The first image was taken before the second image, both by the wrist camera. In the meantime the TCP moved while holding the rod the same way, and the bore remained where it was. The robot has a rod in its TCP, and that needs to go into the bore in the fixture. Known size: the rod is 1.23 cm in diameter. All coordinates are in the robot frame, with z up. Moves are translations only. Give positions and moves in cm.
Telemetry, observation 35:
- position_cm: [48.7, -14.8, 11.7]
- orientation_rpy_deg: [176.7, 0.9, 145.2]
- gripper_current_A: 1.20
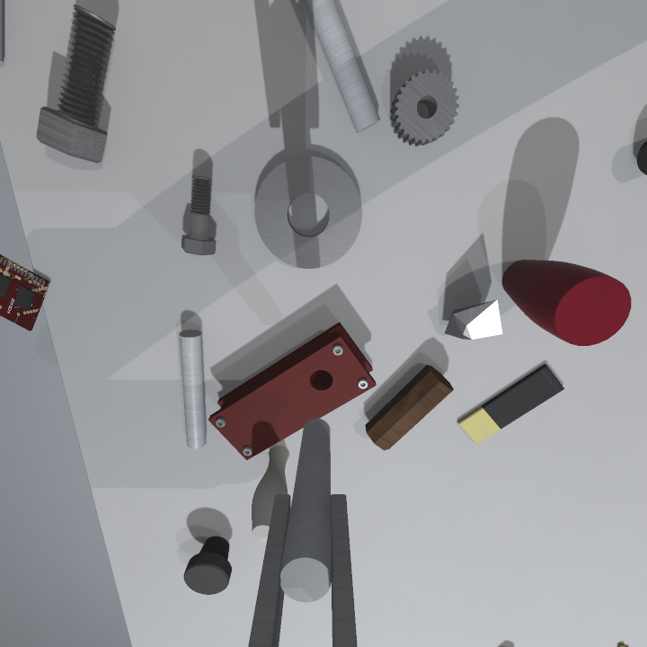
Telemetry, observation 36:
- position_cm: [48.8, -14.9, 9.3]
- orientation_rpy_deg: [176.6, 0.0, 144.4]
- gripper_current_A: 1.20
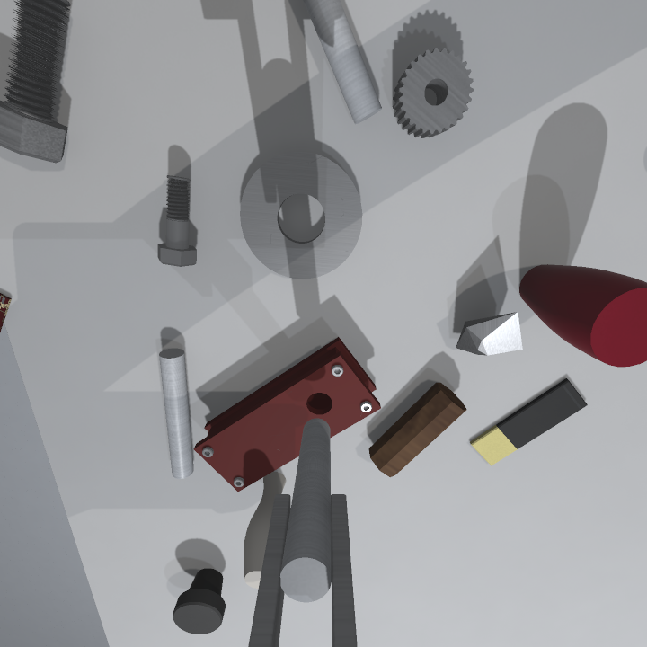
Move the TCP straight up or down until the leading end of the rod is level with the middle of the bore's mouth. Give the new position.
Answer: [48.8, -14.9, 7.4]
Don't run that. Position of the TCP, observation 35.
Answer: [48.7, -14.8, 11.7]
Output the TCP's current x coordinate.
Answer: 48.8 cm
